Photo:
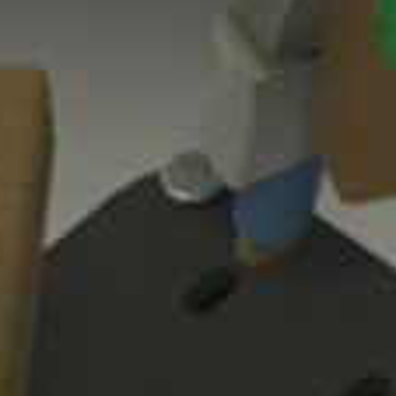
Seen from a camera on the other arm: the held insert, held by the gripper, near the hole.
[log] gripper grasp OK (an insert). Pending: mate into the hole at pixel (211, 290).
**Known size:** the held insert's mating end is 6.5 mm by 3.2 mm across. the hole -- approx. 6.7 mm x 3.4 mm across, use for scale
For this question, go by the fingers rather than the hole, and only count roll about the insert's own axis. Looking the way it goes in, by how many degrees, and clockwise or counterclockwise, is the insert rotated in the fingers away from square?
It's rotated 15° counterclockwise away from square.
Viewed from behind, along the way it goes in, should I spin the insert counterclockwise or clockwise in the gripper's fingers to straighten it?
clockwise
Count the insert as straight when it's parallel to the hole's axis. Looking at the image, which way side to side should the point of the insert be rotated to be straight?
Right
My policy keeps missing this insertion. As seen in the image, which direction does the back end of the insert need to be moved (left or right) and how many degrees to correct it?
Left, 7 degrees
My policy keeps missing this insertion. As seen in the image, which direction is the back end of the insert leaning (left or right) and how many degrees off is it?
Right, 7 degrees
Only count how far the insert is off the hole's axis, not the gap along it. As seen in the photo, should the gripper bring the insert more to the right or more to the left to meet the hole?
It should bring it more to the left.
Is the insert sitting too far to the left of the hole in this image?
No
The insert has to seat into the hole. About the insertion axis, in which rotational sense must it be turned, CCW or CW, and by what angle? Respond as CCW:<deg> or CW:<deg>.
CCW:17
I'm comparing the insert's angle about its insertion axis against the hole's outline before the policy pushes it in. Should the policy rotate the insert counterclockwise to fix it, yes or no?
Yes.
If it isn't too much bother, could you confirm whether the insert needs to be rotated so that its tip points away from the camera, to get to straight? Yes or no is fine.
No
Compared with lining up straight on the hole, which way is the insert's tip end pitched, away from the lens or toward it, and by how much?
Away from the lens, 8°
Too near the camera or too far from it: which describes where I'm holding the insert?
Too far from it.
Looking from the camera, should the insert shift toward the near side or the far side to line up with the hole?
Near side
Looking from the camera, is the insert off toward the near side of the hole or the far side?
Far side
